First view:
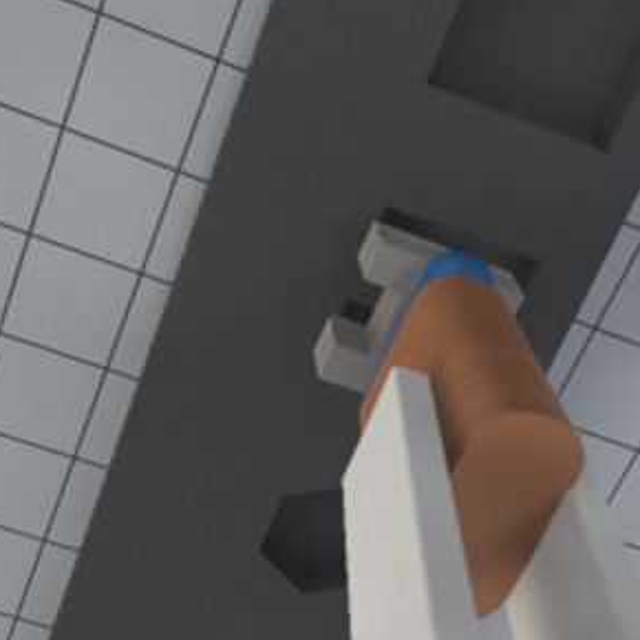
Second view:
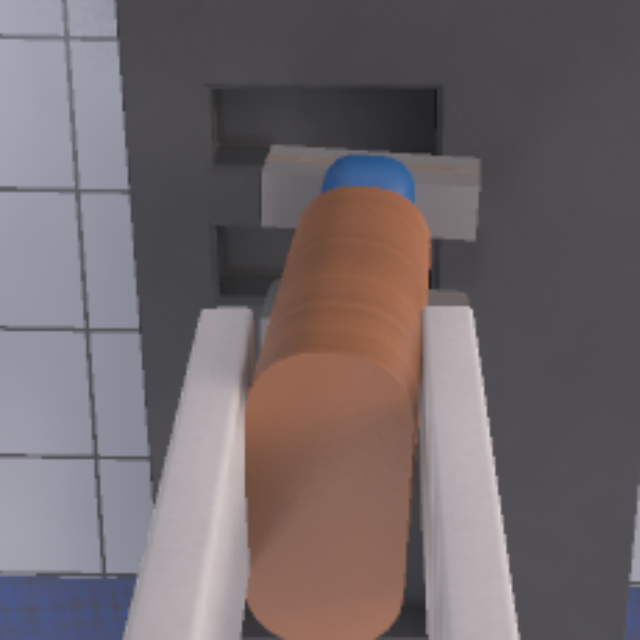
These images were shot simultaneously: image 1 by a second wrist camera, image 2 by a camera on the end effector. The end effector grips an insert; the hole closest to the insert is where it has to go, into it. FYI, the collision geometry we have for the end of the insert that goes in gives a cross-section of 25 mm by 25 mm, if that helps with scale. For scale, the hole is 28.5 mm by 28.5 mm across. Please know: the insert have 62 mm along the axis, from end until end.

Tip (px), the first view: (410, 309)
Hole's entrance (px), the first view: (432, 307)
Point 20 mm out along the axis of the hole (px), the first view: (446, 355)
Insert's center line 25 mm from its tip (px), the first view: (436, 378)
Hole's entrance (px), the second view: (324, 198)
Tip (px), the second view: (372, 244)
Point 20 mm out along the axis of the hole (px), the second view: (320, 259)
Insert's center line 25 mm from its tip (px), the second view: (357, 331)
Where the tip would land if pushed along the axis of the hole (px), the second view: (372, 213)
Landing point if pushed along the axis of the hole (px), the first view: (405, 286)
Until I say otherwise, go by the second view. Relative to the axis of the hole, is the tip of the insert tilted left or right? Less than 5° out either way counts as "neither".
neither
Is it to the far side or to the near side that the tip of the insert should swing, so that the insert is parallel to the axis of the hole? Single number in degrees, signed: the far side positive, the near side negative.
0.2
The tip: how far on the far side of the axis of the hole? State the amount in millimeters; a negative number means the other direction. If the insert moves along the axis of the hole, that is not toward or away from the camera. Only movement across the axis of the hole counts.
1.8
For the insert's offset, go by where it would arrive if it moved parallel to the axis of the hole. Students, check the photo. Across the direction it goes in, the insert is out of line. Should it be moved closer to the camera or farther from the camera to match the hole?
Closer
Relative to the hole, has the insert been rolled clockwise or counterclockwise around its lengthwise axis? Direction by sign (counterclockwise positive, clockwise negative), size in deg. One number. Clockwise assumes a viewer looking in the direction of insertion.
-2.4
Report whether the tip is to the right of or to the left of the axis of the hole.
Right
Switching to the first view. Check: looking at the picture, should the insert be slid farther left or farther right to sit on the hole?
Farther right
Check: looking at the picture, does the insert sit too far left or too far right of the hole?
Too far left
